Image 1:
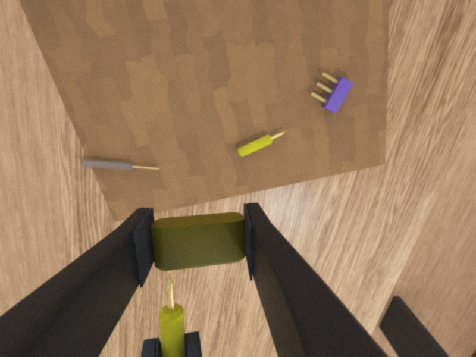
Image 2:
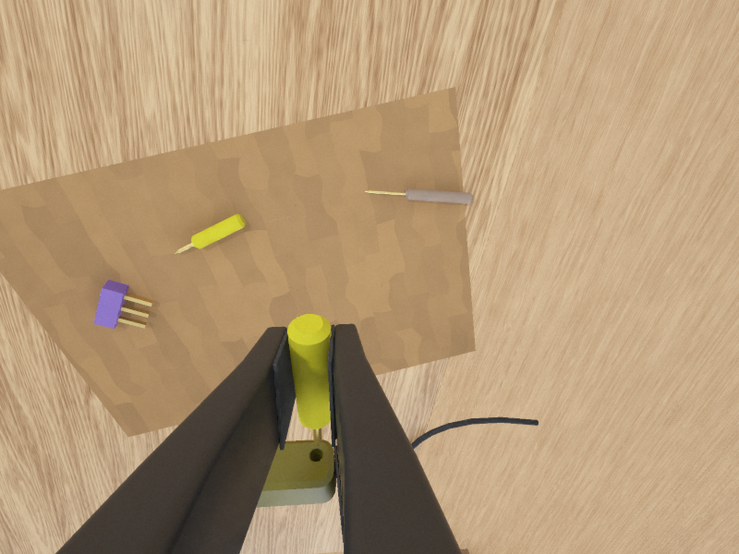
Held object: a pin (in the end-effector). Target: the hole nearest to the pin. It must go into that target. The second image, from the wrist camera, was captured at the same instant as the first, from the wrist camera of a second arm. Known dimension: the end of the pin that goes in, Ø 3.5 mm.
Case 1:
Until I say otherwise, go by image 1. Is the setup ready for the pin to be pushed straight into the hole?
Not yet. Swing the pin's back end 7 degrees to the near side, pivoting on its tip. Move the pin 1 mm right and 1 mm to the near side. Then slide it straight in.
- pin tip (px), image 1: (169, 274)
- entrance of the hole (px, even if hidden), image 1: (170, 261)
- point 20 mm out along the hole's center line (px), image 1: (174, 302)
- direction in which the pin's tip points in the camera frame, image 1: [0.01, -0.97, -0.23]
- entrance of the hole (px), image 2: (316, 454)
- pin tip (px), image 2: (318, 445)
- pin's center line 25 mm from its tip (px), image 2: (315, 405)
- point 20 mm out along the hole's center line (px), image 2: (311, 430)
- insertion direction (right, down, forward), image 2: [-0.02, 0.71, 0.71]
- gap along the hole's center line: 6 mm
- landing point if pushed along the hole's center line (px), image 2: (319, 452)
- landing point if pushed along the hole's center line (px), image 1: (168, 261)
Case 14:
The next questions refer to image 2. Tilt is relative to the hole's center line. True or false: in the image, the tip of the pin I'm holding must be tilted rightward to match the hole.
True
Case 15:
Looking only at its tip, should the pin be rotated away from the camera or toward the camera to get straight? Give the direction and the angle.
Away from the camera, 6°
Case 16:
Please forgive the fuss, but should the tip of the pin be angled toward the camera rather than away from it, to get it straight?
No
